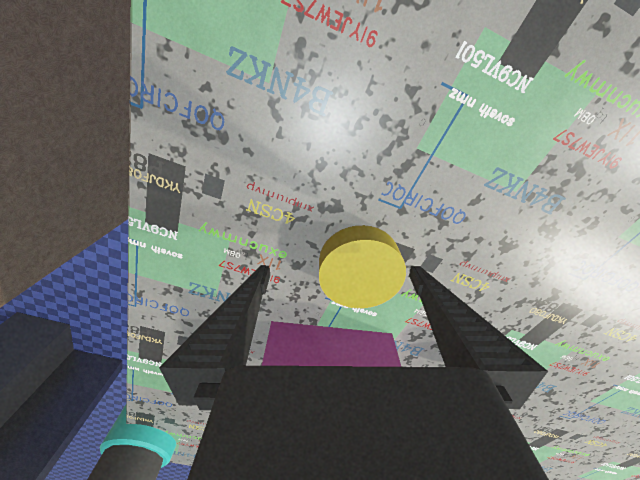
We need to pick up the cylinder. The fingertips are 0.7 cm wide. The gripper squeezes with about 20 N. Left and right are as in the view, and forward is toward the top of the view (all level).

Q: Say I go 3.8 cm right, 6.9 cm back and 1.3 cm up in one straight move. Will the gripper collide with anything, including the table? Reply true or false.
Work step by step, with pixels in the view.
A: Path of the gripper's tip: [339, 270] to [390, 360]
Height above the table: 4.1 cm to 5.3 cm
Nothing is in the way.
Answer: false
